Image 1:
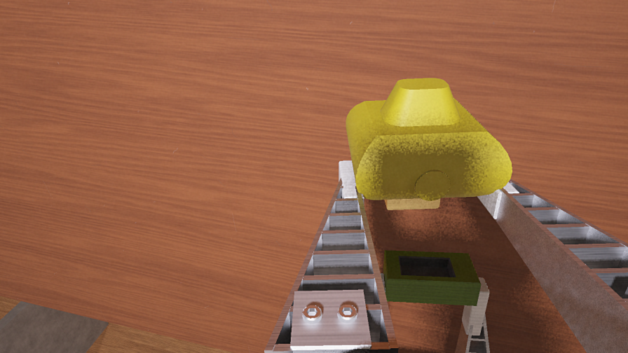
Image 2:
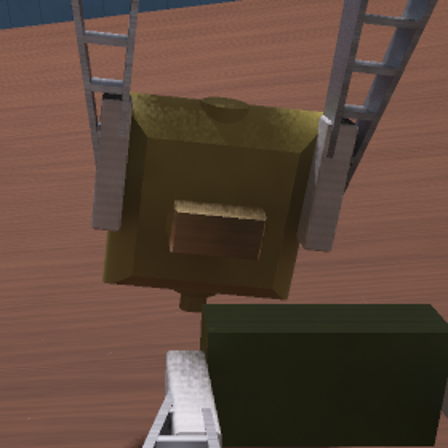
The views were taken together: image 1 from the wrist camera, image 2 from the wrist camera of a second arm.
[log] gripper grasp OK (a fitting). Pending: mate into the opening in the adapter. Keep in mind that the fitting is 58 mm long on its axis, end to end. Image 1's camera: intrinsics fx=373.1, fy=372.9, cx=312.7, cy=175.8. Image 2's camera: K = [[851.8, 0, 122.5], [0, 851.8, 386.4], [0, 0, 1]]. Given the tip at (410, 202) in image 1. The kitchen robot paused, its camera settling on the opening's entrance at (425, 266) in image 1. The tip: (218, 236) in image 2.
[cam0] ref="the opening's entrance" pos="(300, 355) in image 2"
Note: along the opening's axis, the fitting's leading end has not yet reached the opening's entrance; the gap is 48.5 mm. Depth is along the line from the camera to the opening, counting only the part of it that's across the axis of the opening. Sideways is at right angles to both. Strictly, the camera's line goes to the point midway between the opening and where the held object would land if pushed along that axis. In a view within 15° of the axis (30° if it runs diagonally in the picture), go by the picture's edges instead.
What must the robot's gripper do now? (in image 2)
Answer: Swing the fitting's rear end 3 degrees farther from the camera, pivoting on its tip. Twist it 6 degrees clockwise, as seen from its rear end. Move the fitting 8 mm right and 17 mm farther from the camera. Then slide it straight in.
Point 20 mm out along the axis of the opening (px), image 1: (429, 237)
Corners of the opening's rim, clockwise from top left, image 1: (399, 256), (448, 258), (454, 276), (402, 274)
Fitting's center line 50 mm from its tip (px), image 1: (420, 102)
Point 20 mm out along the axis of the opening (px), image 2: (284, 320)
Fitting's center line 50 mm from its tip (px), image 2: (203, 180)
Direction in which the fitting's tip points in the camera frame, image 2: [0.00, 0.51, -0.86]
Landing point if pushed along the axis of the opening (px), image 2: (241, 303)
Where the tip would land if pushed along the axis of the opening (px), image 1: (403, 280)
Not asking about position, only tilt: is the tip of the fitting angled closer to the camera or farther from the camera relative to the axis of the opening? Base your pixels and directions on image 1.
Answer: Farther
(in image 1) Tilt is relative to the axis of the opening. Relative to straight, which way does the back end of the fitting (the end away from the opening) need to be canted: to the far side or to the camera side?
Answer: Far side
